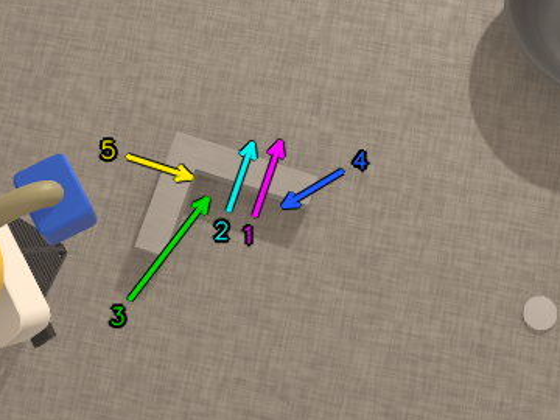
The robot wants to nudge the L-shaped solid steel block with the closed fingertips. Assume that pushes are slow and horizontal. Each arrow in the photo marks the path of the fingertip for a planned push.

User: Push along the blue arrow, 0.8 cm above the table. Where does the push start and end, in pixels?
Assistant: From (341, 171) to (284, 206)

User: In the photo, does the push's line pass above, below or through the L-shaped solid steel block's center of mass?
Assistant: Below it

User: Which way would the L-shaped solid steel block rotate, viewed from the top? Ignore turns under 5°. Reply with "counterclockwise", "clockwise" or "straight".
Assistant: clockwise
